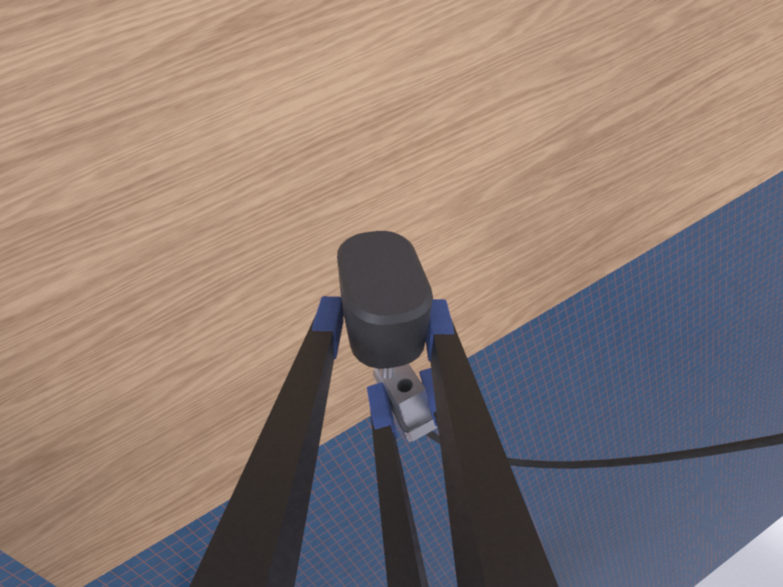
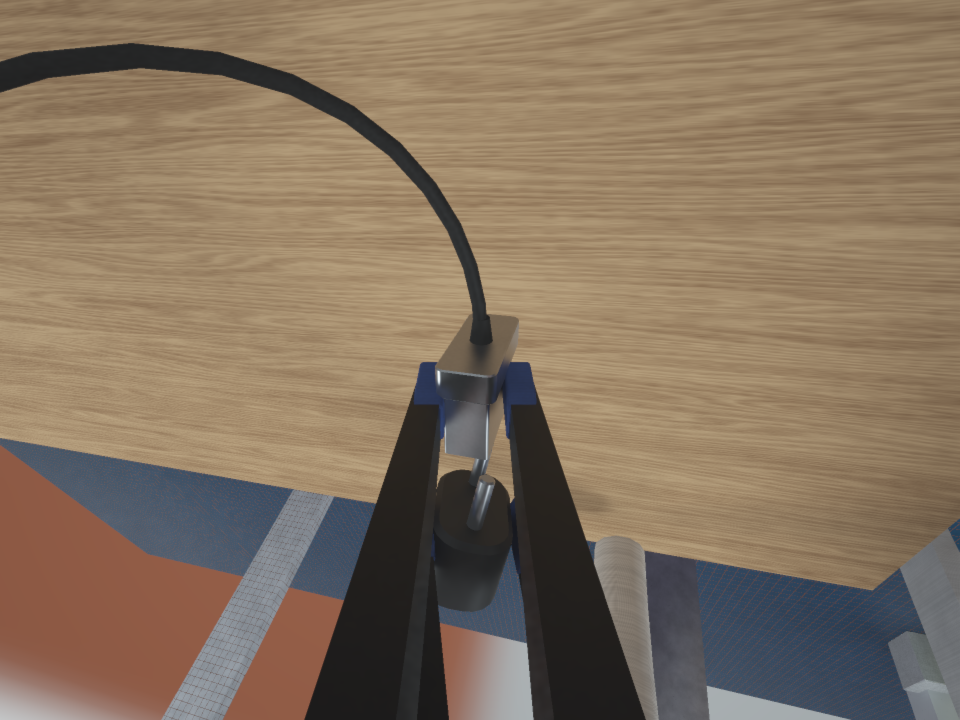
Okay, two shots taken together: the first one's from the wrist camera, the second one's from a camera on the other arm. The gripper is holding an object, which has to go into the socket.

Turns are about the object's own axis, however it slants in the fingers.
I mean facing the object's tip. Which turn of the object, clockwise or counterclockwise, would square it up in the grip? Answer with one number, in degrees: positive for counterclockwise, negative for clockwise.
+14

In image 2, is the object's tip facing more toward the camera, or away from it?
Toward
